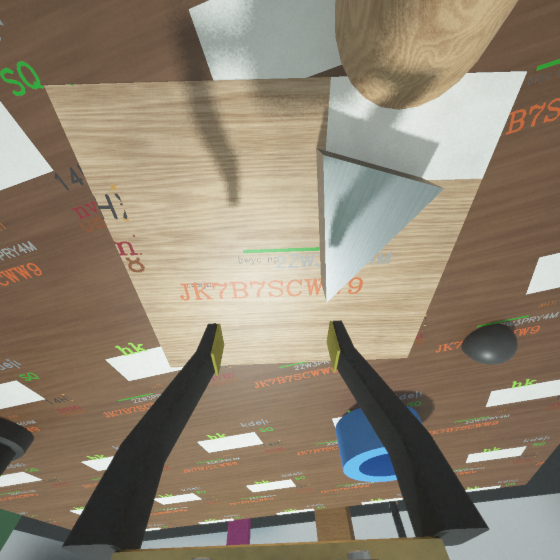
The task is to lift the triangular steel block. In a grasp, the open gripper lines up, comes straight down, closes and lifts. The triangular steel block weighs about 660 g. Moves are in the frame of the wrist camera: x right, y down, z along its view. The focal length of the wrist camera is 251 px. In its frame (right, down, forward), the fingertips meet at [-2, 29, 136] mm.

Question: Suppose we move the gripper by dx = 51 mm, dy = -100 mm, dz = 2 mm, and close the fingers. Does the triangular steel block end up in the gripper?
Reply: No.

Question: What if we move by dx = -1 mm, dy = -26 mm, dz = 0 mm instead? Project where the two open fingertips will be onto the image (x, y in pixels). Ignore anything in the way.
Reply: [220, 285] and [325, 283]

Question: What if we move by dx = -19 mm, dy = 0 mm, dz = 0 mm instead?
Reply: [186, 334] and [292, 331]

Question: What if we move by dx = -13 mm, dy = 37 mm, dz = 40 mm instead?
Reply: [216, 374] and [298, 372]

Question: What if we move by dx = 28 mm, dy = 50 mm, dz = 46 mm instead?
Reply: [275, 389] and [353, 387]
